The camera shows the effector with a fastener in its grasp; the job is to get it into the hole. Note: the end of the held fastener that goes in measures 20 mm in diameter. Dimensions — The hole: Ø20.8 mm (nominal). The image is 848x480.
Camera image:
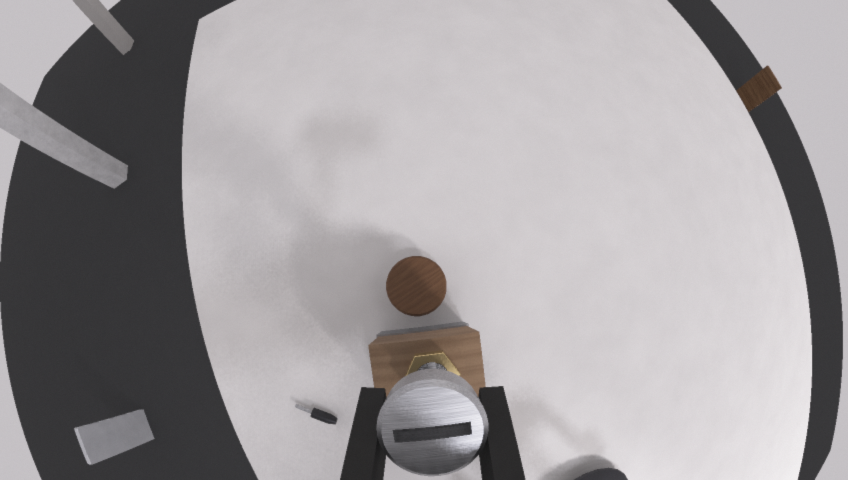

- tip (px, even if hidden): (432, 377)
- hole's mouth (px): (432, 378)
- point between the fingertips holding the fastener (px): (432, 405)
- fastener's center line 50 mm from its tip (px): (432, 401)
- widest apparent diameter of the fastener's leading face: 30 px
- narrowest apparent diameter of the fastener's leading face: 28 px
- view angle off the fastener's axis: 13°
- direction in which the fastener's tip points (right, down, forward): [0.02, 0.22, 0.98]
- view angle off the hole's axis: 14°

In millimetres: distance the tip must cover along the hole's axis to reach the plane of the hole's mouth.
Hard to tell when looking along the axis: about 0 to 6 mm. A side view would help.
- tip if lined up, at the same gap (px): (432, 379)
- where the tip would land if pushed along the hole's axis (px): (432, 376)

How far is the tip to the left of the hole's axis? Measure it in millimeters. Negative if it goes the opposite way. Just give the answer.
0

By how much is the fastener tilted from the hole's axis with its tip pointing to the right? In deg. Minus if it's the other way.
2

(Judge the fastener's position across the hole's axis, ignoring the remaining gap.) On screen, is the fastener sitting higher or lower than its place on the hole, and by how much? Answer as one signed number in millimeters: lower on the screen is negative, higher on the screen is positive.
+1 mm

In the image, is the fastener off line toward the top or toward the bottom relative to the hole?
Toward the top
